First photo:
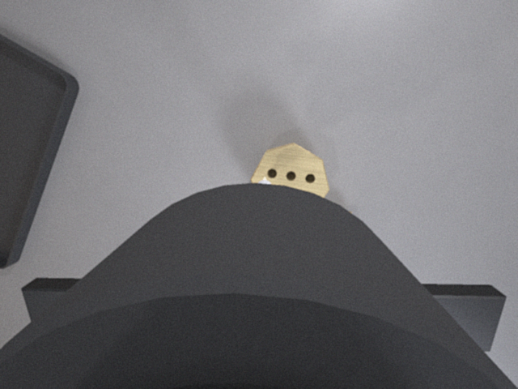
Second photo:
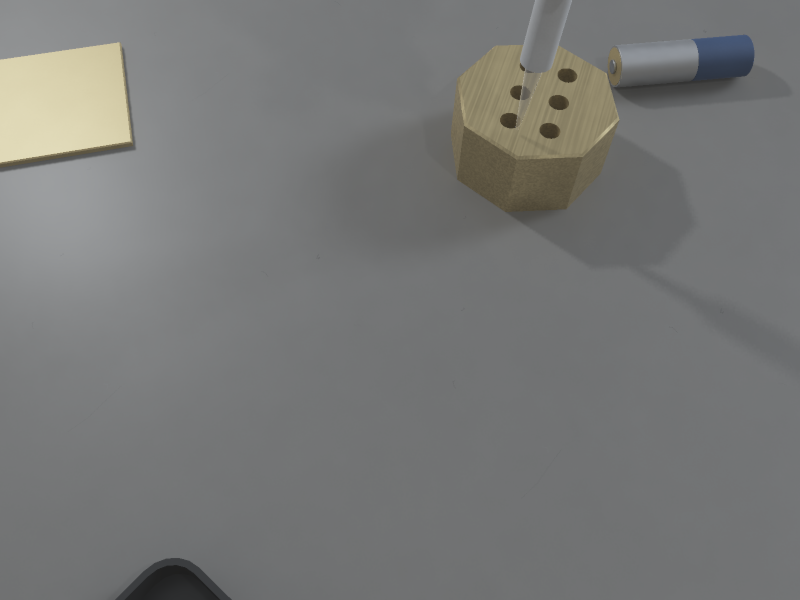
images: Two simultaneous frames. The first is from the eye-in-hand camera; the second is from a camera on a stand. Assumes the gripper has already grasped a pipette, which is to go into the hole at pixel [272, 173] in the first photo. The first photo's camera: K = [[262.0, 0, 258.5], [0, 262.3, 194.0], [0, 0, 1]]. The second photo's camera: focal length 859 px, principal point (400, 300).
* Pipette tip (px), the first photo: (264, 177)
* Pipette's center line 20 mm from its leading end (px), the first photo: (264, 182)
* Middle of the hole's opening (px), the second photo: (510, 120)
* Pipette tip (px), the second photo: (516, 129)
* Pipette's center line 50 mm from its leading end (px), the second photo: (542, 37)
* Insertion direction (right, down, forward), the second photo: [-0.03, 0.52, 0.86]
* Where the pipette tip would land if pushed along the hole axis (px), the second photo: (516, 132)
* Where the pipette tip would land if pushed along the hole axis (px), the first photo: (264, 177)
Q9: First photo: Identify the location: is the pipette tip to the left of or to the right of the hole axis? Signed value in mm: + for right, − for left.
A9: -6.7
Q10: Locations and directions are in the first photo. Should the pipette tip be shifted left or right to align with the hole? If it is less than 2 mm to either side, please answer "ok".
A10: Right
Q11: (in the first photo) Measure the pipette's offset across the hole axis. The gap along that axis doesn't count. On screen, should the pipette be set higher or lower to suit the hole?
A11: higher
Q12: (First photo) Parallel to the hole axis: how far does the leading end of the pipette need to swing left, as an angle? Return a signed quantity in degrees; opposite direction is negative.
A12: -2
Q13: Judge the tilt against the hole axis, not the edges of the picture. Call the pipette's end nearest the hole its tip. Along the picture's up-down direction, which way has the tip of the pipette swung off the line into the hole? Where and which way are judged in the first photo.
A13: Upward
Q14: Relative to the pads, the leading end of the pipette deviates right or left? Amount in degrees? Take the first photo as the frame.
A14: 0 degrees
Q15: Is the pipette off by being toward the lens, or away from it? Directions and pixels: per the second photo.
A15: Toward the lens, 6.6 mm.
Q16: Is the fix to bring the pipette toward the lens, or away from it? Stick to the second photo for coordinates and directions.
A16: Away from the lens, 6.6 mm.
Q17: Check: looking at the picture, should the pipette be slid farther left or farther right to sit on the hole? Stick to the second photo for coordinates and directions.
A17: Farther left
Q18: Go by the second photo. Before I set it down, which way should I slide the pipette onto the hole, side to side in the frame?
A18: Left
